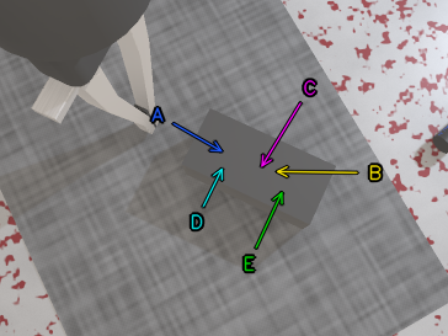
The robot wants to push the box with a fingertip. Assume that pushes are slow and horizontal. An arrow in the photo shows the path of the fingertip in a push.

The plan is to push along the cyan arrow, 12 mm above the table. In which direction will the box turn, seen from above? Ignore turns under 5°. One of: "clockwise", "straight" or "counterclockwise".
clockwise
